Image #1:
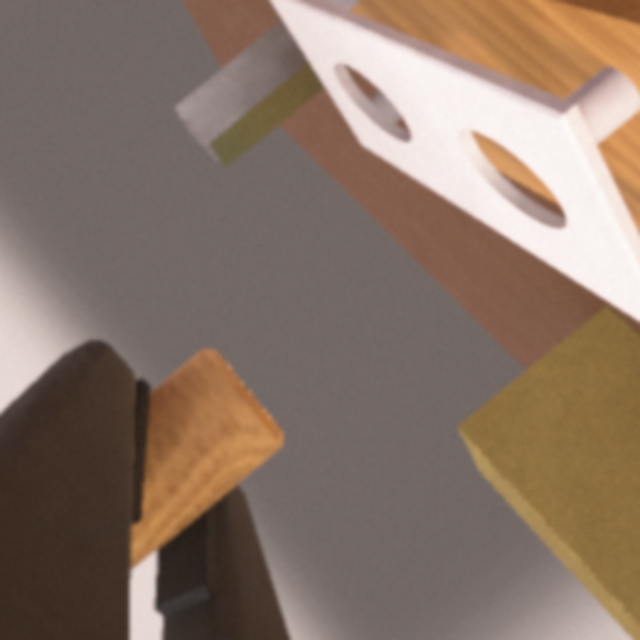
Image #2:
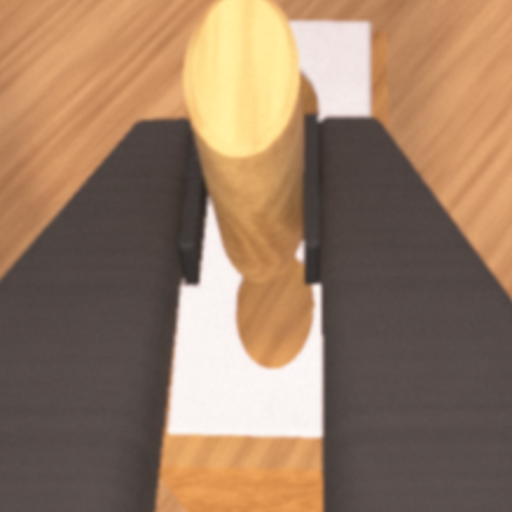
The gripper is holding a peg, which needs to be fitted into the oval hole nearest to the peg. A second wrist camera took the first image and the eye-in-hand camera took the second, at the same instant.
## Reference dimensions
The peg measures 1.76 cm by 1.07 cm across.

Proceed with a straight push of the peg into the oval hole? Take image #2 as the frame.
Yes. It's lined up and straight, so guide it straight in.

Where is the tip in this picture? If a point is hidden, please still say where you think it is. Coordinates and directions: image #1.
(248, 390)

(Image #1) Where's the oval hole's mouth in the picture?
(509, 178)

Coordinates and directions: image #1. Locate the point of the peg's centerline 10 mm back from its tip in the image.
(174, 450)

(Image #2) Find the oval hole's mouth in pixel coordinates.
(274, 305)

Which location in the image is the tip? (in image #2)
(262, 214)

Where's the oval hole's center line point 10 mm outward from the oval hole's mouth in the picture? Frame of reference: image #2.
(271, 283)

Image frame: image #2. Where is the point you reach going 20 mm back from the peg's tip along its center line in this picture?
(252, 143)

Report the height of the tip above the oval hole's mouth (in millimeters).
35.1

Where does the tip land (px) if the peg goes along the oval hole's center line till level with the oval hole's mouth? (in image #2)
(274, 305)

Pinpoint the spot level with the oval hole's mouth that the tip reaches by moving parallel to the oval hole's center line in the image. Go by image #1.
(509, 178)
